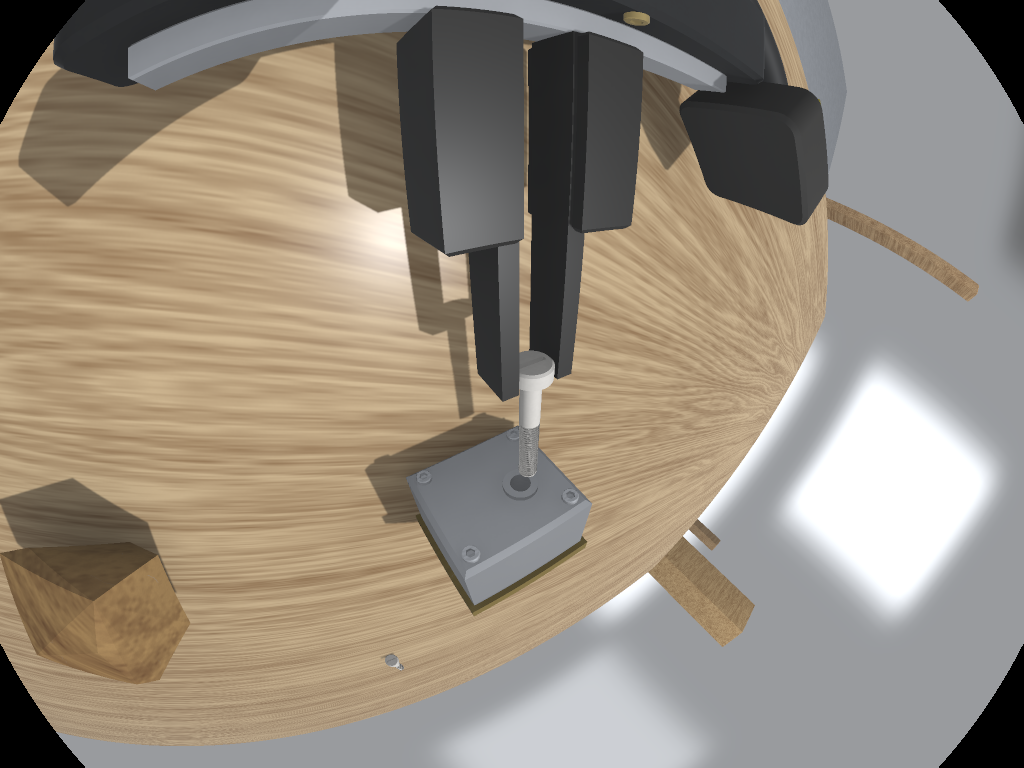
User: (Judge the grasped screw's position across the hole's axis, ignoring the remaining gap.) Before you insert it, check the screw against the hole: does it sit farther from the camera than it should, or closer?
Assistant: Farther
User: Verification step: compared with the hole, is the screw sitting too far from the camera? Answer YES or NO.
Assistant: YES
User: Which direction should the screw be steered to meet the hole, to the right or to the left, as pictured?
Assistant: It should be steered to the left.
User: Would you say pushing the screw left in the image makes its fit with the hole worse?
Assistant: No
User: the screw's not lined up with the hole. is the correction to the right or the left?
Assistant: to the left
